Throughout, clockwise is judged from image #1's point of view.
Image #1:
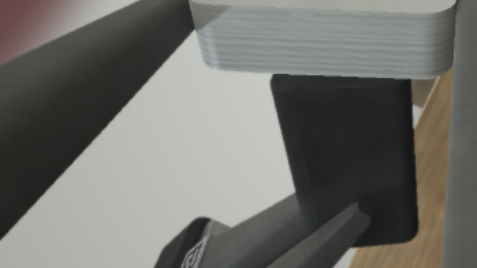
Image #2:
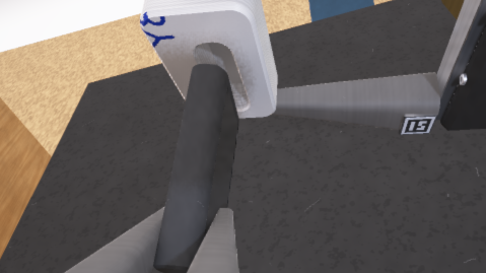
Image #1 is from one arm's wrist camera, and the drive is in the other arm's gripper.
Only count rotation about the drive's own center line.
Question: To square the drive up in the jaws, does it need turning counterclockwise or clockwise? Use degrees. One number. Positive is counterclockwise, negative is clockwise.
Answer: 2
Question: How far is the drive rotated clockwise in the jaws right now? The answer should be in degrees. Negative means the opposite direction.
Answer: 2
